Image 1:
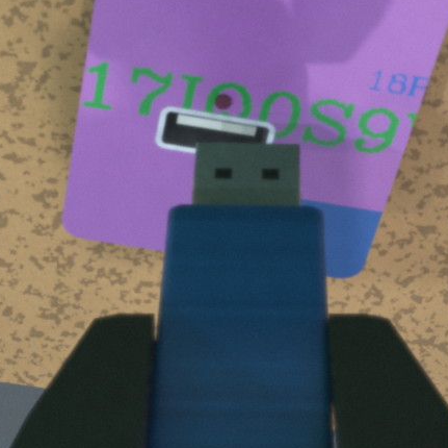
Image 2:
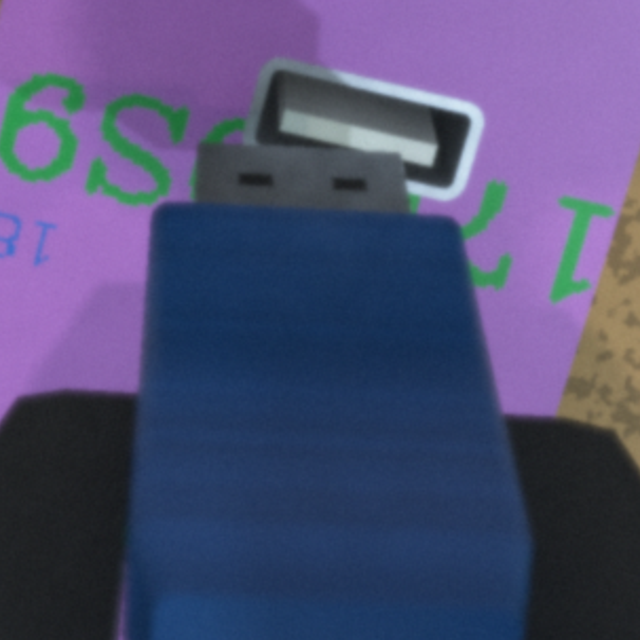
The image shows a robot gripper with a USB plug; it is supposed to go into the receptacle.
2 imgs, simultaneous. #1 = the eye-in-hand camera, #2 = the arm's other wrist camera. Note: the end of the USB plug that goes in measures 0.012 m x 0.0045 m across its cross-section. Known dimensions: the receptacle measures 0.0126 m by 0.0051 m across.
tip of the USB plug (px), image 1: (247, 156)
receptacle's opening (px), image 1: (215, 135)
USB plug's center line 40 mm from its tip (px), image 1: (240, 438)
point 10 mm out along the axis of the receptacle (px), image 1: (211, 190)
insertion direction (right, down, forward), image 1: [0.02, -0.58, 0.81]
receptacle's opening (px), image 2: (363, 129)
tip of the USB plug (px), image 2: (297, 181)
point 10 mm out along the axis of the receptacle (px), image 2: (372, 191)
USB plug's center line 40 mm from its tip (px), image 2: (321, 523)
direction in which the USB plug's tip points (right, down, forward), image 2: [-0.03, -0.27, 0.96]
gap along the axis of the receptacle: 5.6 mm
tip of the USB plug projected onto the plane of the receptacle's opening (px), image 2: (294, 146)
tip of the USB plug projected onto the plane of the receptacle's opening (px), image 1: (248, 126)

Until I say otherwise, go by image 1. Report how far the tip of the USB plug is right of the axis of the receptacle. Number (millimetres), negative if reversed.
4.0

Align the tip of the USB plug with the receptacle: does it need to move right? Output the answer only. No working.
no

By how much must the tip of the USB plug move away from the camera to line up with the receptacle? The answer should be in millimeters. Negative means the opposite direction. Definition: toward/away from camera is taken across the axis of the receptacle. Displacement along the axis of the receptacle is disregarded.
1.5

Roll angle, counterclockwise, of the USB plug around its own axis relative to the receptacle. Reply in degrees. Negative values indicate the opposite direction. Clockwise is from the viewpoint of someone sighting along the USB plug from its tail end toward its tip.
11

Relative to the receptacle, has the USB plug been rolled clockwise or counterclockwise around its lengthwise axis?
counterclockwise

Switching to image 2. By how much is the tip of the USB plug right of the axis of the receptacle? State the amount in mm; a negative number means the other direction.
-4.2

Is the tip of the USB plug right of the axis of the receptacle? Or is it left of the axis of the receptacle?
left
